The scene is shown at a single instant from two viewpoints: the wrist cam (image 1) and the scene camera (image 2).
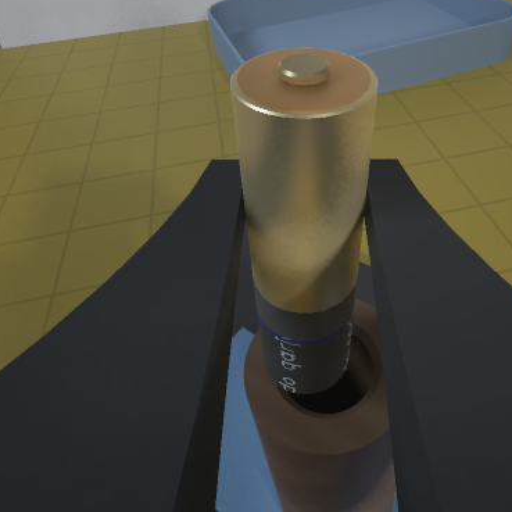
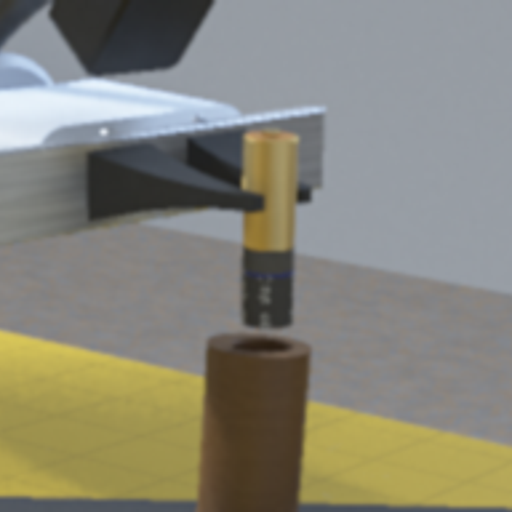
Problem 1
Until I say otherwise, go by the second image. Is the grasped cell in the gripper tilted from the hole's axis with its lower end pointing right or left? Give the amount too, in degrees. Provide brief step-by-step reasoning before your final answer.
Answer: Lower end at (266, 323)
50 mm back along its center line: (271, 135)
If it were straight, that would be at (280, 134)
The difference has a component of 9.0 px left
At about 3.78 px/mm, that's 9.0 / 3.78 = 2.4 mm
Its back end leans asin(2.4 / 50) = 3° that way, so its lower end points right
Answer: 3° right
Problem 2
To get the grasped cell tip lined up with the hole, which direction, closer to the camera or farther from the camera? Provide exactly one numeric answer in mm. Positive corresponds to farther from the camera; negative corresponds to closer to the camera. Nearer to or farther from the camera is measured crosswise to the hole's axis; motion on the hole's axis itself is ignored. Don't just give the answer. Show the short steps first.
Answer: The second image: lower end at (266, 323), hole at (259, 344)
The first image: lower end at (305, 352), hole at (326, 363)
Let g be the gap along the axis, d the offset away from the second image's camera, and s the offset to the right in the second image
s ≈ 1.7 mm
In the second image it looks 5.8 mm out along the axis: 0.98 g + 0.22 d = 5.8
In the first image it looks -3.3 mm across the axis (right is positive): -0.75 d - 0.67 s = -3.3
Solving: g = 5.3 mm, d = 2.9 mm
Answer: -2.9
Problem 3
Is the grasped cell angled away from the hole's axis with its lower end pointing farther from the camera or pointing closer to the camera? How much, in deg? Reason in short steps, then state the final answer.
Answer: If it were straight, the grasped cell would be seen about 78° from end-on
It's seen about 76° from end-on
Its back end leans 78 - 76 = 2° closer to the camera, so its lower end points farther from the camera
Answer: 2° farther
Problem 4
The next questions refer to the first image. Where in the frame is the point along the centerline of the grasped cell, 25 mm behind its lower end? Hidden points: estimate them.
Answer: (305, 250)
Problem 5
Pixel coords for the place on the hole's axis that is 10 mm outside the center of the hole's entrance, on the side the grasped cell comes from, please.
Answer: (324, 330)
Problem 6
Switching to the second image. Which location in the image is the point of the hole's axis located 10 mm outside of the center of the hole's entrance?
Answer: (261, 308)
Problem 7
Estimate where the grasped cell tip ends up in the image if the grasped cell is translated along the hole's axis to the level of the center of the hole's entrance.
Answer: (265, 342)
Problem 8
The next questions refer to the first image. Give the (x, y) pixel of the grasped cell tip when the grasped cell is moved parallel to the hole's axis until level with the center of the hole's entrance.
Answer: (308, 368)
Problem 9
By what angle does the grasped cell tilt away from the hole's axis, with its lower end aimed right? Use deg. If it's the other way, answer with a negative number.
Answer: -4
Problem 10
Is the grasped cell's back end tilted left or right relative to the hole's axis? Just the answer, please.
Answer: Right
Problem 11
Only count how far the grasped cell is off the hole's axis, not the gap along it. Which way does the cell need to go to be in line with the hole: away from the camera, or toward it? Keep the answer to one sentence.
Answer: It needs to go away from the camera.
